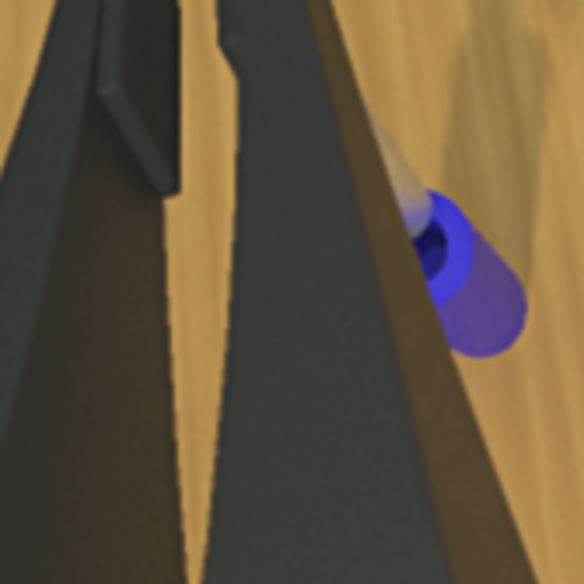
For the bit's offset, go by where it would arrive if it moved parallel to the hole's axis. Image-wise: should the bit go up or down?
Down

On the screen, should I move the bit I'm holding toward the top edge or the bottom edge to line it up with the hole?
bottom

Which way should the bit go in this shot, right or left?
It should go right.
